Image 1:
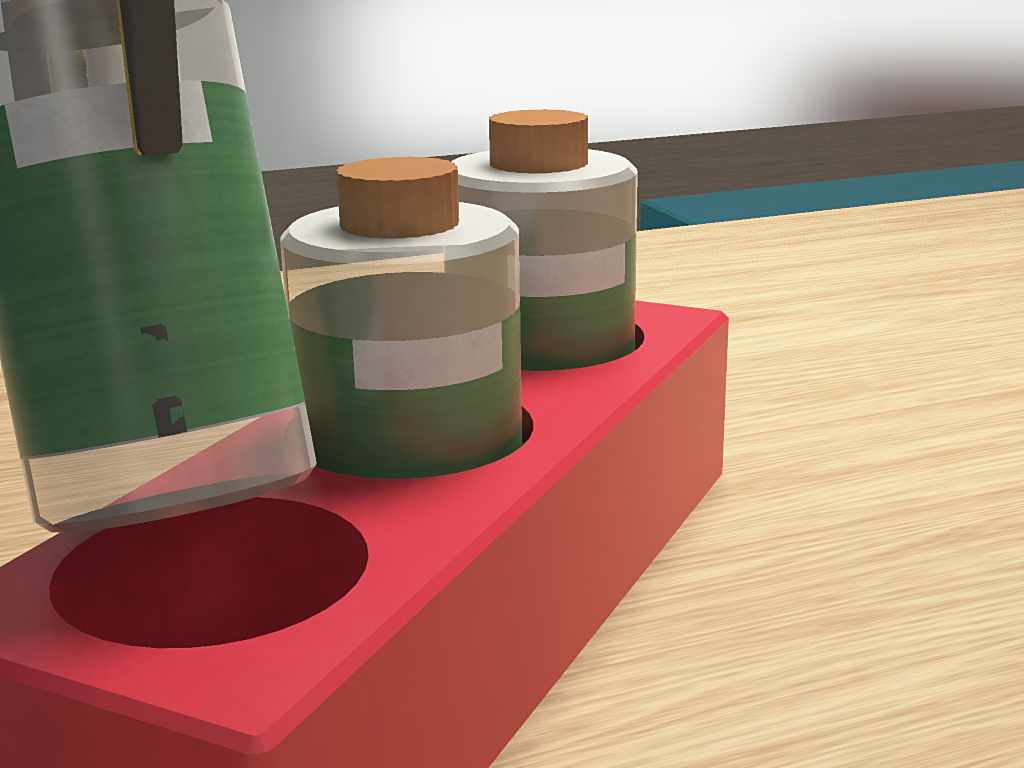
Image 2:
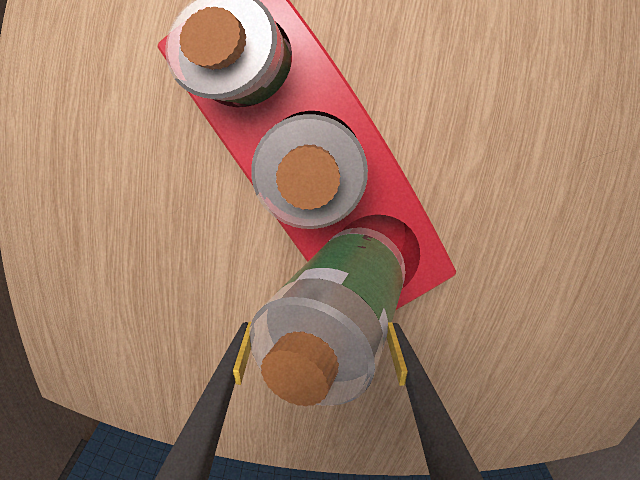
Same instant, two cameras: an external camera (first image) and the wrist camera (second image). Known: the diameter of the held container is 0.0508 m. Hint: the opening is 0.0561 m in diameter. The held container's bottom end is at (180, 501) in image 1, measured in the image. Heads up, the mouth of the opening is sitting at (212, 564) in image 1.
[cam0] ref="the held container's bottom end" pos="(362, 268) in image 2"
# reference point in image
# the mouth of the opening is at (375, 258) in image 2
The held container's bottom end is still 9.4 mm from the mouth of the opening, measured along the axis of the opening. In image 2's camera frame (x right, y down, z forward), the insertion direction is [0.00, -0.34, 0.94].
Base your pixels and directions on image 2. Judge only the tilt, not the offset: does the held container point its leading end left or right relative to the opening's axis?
Right
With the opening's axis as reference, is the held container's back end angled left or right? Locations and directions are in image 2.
Left
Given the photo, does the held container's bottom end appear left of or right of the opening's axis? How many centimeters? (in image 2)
Left, 0.9 cm
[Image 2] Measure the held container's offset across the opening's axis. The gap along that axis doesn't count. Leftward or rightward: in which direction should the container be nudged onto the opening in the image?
Rightward
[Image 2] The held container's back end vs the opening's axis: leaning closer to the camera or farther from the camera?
Closer
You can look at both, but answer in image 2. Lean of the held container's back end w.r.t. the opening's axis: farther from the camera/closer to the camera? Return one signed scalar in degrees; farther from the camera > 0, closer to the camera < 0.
-7
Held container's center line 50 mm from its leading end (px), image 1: (127, 230)
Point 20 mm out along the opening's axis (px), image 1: (201, 462)
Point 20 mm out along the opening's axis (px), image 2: (381, 272)
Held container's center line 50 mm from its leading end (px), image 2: (337, 309)
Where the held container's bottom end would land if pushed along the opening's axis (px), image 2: (361, 261)
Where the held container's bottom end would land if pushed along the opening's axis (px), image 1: (185, 547)
